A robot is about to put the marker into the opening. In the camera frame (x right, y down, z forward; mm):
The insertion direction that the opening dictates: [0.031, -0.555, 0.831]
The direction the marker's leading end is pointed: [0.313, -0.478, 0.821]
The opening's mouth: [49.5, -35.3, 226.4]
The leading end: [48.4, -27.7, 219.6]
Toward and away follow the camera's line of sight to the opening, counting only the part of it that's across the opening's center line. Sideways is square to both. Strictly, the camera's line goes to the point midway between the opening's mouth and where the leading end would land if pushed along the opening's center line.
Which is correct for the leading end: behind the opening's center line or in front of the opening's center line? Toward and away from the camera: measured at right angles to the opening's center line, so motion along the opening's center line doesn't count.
behind

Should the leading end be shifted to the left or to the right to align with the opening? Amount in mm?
right, 1.7 mm

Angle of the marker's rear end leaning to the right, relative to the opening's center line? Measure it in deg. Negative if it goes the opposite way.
-13.7

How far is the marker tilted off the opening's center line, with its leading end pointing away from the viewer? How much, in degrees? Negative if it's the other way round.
9.9
